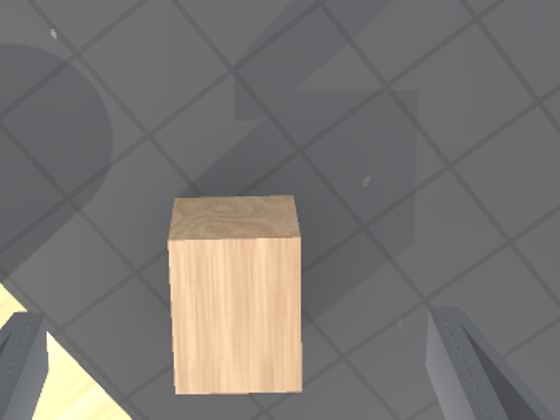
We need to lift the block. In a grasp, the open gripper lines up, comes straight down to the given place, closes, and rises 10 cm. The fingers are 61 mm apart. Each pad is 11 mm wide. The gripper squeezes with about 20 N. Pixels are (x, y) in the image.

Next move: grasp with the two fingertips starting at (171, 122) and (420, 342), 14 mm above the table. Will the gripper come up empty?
Yes
